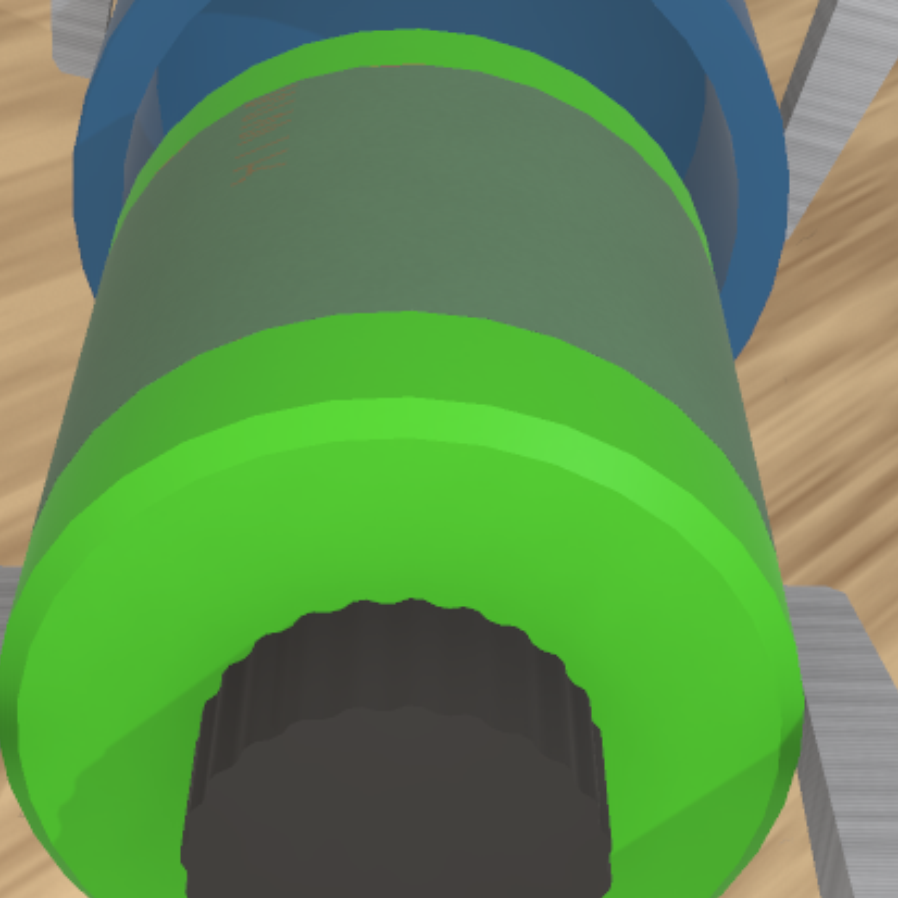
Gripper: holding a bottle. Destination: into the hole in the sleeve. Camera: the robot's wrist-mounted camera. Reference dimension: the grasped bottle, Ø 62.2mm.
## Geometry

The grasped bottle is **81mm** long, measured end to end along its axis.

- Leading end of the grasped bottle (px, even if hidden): (410, 314)
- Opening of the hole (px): (430, 224)
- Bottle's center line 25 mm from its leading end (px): (407, 445)
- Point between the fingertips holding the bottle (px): (403, 593)
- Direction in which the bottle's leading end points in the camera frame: [0.00, -0.62, 0.78]
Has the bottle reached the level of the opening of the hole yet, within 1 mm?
No
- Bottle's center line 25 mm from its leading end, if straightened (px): (407, 445)
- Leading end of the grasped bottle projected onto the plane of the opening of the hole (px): (412, 238)
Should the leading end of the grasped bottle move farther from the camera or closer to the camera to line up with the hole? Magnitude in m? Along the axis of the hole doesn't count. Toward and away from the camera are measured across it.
0.0017 m closer
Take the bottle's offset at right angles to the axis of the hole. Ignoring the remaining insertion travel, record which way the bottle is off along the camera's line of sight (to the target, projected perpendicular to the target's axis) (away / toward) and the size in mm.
Away, 1.7 mm
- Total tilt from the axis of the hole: 0.0°
